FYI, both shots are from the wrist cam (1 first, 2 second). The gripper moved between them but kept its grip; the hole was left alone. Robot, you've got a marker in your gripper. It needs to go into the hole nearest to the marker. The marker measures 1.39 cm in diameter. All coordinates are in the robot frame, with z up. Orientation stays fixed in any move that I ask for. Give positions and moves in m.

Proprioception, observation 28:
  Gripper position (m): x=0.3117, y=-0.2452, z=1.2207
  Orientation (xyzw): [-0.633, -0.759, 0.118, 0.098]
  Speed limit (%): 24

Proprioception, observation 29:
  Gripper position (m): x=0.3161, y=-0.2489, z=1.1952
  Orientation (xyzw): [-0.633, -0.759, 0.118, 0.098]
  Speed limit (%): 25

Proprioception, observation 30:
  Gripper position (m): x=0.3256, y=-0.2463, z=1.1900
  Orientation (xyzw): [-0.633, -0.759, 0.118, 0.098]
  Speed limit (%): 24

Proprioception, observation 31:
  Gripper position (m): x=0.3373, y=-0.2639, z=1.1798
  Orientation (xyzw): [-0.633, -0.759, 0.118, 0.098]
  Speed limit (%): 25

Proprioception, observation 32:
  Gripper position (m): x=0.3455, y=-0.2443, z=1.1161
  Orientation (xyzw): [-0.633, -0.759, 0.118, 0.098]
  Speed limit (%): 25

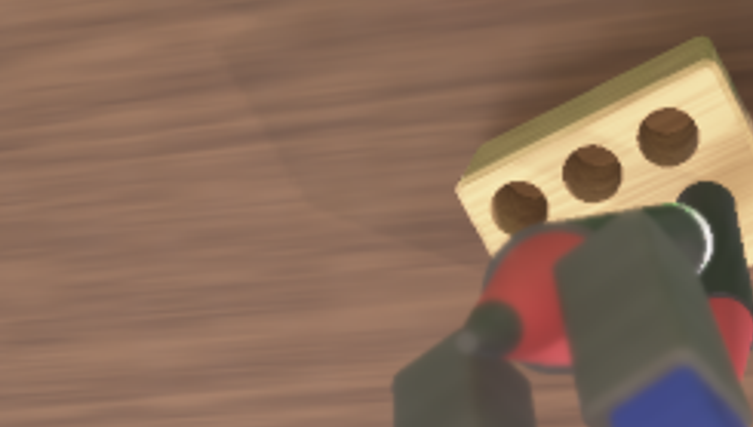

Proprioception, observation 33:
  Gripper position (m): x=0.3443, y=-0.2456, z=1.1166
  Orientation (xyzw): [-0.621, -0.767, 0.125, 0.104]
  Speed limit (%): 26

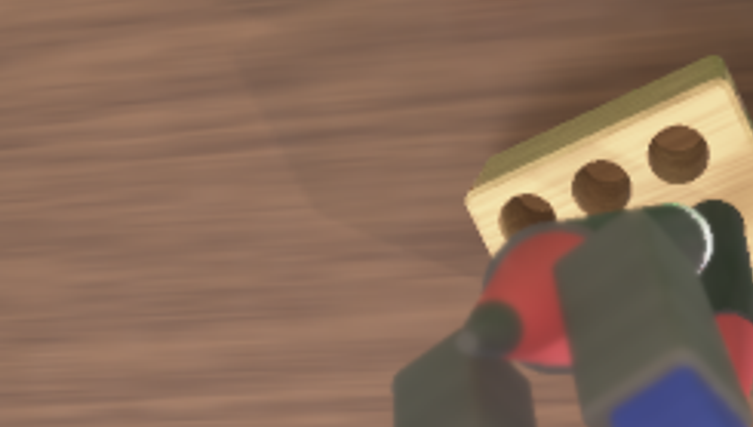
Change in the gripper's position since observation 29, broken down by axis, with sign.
x=0.0282, y=0.0033, z=-0.0786
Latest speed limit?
26%
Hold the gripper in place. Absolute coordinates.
x=0.3443, y=-0.2456, z=1.1166
